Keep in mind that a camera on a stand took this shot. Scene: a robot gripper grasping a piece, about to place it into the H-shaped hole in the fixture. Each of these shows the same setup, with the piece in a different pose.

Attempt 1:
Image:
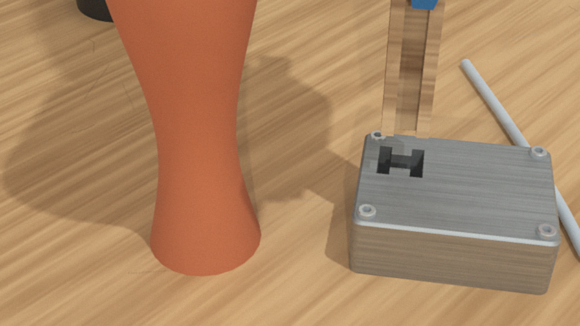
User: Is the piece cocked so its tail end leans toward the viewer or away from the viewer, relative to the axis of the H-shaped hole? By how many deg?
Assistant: Away, 0.5°

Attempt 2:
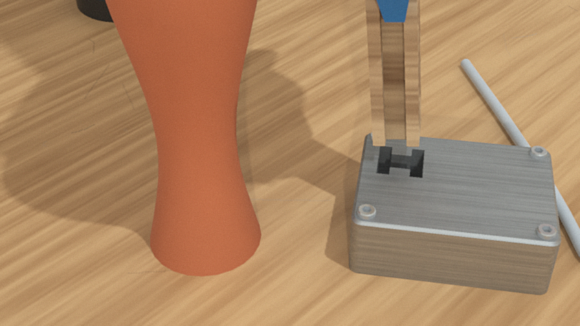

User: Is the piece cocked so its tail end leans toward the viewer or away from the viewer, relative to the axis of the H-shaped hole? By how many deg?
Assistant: Away, 0.9°

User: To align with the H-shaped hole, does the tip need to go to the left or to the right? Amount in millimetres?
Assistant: Right, 2.3 mm

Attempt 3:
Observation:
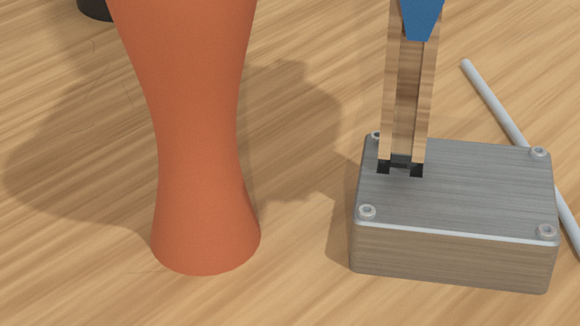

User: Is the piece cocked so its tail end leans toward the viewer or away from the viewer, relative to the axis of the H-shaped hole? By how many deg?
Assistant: Toward, 0.3°

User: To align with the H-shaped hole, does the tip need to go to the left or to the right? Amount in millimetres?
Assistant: 0.0 mm

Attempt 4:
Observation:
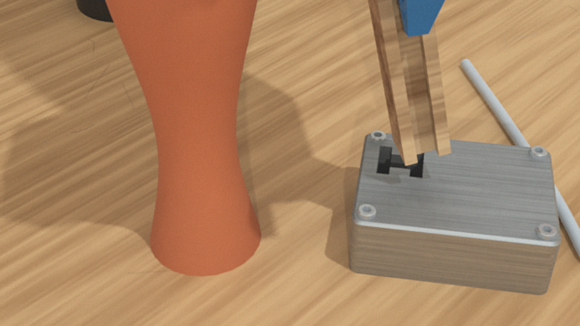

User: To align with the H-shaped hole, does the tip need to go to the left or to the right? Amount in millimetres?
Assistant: Left, 7.5 mm

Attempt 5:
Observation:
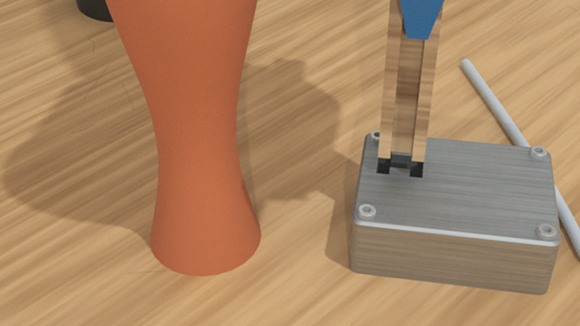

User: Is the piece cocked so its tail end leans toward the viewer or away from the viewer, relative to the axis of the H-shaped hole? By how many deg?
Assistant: 0.0°

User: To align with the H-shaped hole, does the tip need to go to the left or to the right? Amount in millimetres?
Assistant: 0.0 mm

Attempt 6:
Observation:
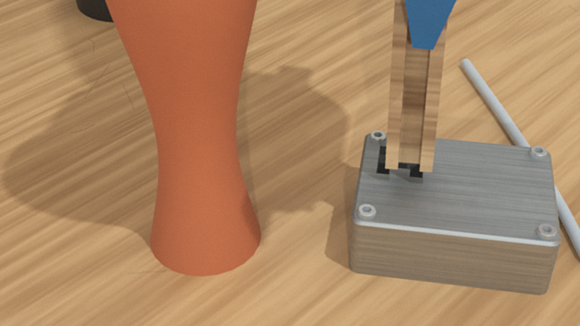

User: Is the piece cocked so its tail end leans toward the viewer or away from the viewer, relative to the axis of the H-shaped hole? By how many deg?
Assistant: Away, 0.1°

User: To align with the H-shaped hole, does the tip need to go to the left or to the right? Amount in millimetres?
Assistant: Left, 3.4 mm

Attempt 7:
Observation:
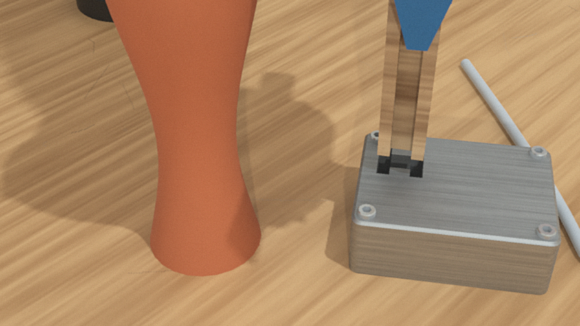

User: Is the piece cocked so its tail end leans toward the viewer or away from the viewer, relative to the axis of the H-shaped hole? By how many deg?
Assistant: Toward, 6.9°

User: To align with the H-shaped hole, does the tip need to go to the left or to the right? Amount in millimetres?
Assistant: 0.0 mm

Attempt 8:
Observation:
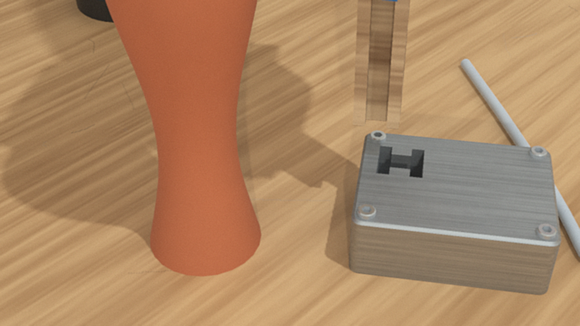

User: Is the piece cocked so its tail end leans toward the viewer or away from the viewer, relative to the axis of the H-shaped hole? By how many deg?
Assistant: Away, 1.3°

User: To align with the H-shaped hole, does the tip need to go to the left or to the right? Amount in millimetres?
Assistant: Right, 10.9 mm
